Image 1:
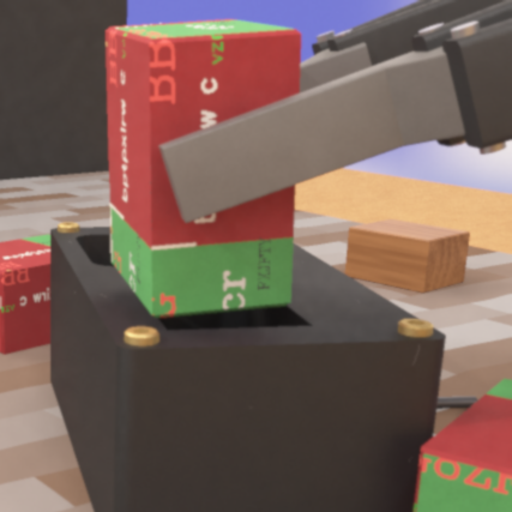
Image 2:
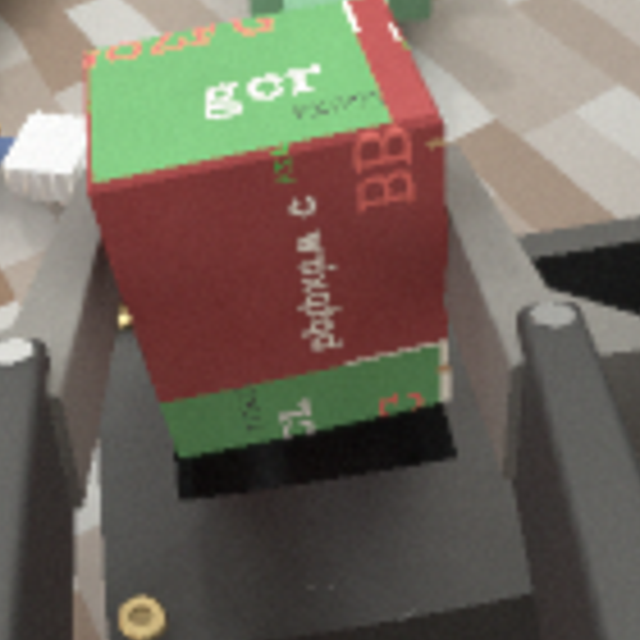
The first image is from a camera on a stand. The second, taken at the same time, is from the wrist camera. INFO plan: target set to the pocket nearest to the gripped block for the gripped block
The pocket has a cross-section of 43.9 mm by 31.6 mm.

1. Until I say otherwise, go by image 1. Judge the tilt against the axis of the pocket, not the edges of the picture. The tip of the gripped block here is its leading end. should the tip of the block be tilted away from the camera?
no

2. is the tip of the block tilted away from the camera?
yes

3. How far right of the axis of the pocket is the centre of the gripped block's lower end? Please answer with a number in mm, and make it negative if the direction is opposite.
-4.6

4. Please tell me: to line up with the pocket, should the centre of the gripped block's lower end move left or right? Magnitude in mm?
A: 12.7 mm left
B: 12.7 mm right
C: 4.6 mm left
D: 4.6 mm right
D

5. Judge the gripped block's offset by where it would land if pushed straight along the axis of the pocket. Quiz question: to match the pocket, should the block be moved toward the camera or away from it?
Away from it

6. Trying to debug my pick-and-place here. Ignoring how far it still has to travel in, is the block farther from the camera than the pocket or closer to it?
Closer

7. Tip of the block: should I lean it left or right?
Left.

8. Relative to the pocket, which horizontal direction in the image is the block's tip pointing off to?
Right

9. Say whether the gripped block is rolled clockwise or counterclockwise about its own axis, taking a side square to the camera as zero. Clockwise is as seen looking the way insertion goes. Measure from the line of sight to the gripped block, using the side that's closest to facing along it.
counterclockwise

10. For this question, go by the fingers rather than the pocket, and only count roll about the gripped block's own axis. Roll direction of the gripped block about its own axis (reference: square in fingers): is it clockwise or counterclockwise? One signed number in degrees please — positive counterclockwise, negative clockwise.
7

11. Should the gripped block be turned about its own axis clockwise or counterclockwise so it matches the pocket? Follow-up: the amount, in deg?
2 degrees clockwise

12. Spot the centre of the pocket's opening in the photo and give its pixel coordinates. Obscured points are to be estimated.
(213, 301)

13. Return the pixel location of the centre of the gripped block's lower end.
(194, 284)

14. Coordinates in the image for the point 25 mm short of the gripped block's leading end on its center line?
(194, 176)

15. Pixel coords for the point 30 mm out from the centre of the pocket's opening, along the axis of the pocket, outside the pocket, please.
(220, 171)

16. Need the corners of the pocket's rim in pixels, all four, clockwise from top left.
(129, 281), (252, 277), (313, 325), (167, 330)

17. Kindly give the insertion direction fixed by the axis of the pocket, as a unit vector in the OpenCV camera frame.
[0.00, 0.95, 0.31]

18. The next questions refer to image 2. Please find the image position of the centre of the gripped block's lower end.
(298, 360)

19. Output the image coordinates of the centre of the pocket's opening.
(304, 398)

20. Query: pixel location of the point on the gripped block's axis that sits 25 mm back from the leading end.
(278, 253)

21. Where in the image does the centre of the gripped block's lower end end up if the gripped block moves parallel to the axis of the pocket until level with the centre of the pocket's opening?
(299, 375)

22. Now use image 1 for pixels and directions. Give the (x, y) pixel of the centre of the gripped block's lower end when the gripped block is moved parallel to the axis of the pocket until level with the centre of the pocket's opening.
(193, 302)
